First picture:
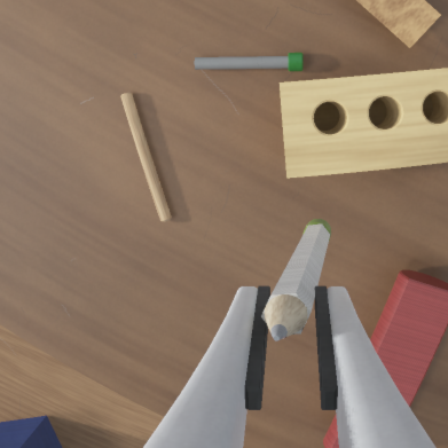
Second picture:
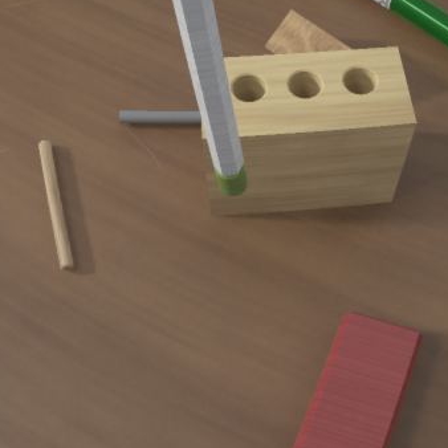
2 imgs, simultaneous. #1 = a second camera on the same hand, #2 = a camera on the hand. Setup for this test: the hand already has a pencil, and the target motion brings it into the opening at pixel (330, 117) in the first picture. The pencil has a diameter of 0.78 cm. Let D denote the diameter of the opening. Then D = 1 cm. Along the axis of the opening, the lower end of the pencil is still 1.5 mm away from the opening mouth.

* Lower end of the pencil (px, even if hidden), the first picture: [318, 230]
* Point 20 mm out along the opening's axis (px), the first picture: [335, 119]
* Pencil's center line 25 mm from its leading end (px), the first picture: [313, 244]
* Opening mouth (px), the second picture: [249, 87]
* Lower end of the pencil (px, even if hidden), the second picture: [234, 185]
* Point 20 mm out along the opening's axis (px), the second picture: [248, 44]
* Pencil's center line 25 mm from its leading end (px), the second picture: [221, 131]
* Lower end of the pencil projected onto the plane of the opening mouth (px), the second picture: [234, 188]
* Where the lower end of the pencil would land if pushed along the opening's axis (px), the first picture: [318, 229]

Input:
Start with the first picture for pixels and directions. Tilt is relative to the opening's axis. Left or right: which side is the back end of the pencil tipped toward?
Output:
Left

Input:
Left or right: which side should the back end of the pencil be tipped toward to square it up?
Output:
Right

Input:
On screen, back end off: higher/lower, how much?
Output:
Higher, 3°

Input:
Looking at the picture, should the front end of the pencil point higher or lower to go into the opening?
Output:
higher

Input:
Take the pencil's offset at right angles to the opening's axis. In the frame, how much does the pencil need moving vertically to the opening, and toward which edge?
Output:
34.0 mm, toward the top edge

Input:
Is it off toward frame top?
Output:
No
